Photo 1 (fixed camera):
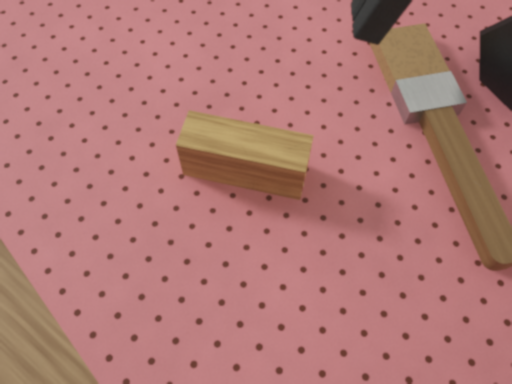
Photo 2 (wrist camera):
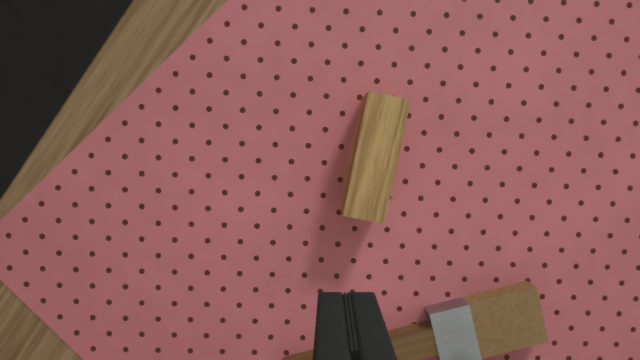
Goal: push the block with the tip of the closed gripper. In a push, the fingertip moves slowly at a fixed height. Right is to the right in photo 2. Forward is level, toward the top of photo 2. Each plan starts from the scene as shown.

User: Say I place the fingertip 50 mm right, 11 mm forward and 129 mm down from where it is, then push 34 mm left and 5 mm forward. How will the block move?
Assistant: It slides, and turns clockwise by about 30° (seen from above).

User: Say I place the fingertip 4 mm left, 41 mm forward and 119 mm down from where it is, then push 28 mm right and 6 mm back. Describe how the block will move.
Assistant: It slides, and turns counterclockwise by about 25° (seen from above).

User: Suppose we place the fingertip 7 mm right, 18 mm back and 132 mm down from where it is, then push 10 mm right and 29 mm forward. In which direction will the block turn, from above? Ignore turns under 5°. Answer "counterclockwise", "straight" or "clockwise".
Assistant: straight

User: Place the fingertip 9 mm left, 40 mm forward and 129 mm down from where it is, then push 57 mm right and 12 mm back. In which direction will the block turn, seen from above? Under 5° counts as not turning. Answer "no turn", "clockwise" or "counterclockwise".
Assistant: counterclockwise

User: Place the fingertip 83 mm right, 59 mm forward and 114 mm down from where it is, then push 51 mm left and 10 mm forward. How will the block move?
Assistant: It slides, and turns counterclockwise by about 25° (seen from above).

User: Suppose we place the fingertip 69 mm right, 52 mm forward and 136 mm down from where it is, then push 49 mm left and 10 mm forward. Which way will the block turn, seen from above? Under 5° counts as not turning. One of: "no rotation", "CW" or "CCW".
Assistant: CCW

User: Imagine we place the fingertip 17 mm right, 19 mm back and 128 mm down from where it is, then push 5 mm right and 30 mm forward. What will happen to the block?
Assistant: It slides along with almost no turn.
